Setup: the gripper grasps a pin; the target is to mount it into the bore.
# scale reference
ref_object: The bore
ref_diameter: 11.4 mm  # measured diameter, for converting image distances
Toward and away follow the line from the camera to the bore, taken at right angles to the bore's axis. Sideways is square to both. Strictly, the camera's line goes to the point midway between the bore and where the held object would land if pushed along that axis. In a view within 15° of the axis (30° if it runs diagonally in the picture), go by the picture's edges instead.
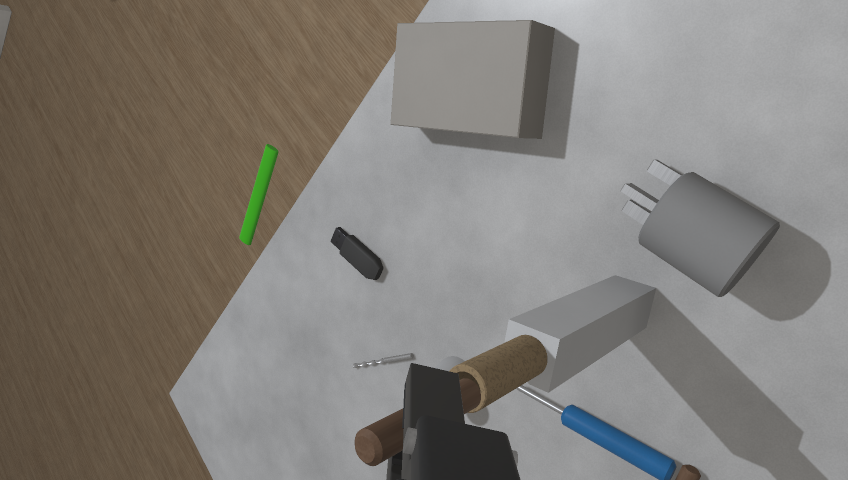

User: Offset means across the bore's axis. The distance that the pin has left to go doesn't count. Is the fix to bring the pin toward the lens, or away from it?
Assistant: Away from the lens, 8.6 mm.

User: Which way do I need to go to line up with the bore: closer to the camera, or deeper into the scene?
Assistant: Deeper into the scene.

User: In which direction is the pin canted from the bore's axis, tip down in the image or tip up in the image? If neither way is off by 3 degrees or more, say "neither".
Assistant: neither
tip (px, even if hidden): [470, 392]
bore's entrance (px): [465, 389]
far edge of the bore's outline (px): [453, 395]
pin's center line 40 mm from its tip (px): [380, 441]
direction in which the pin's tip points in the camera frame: [0.61, -0.11, 0.79]
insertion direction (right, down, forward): [0.61, -0.11, 0.78]
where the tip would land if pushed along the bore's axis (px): [486, 383]
